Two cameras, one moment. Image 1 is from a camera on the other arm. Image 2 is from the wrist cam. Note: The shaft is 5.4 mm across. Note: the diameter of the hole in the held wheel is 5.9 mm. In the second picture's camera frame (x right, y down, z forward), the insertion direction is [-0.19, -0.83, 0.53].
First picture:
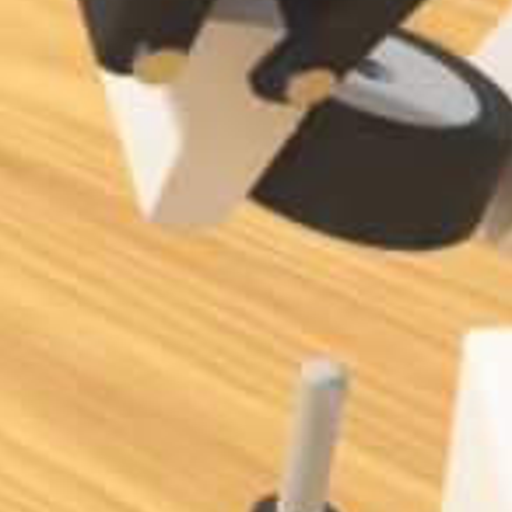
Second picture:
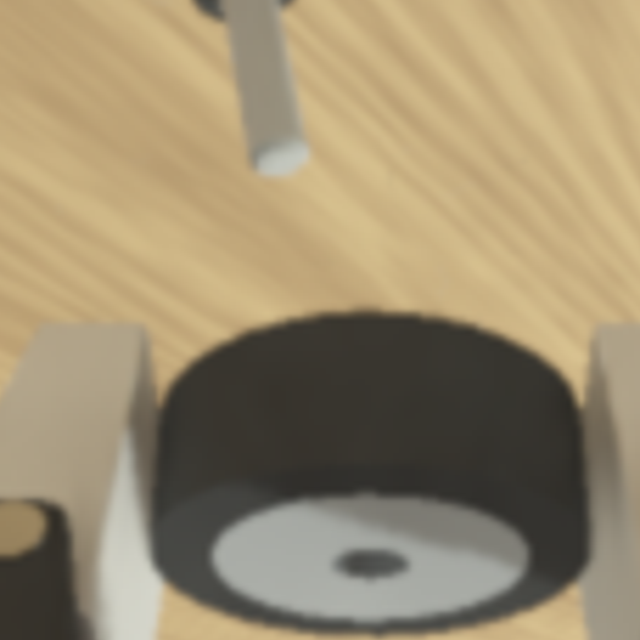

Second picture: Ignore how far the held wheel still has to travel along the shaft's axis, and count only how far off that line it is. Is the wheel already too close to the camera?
No

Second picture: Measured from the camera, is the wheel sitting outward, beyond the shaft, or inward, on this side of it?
Outward

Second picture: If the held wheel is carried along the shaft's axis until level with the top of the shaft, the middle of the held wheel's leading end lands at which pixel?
(317, 168)

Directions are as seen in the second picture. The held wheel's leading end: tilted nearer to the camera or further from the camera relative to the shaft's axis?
further

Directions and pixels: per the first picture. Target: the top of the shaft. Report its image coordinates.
(326, 368)

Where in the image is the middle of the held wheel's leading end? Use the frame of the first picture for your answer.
(328, 169)

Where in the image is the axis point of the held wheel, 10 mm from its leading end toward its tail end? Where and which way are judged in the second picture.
(370, 536)

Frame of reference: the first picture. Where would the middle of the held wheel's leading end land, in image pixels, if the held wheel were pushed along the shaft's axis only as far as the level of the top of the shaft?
(293, 364)

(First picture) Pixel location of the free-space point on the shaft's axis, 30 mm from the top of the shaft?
(371, 130)

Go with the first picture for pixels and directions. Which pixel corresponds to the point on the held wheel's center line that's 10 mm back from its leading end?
(362, 88)

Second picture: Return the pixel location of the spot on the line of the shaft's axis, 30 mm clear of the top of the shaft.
(341, 479)

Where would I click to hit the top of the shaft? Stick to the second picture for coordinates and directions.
(280, 162)

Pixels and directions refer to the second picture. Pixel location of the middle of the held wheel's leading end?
(370, 420)

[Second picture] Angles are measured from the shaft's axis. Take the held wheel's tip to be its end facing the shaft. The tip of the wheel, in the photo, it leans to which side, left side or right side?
right

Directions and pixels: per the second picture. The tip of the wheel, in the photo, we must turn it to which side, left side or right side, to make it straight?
left

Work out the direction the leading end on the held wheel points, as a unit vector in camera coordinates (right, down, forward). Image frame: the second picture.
[0.00, -0.80, 0.59]
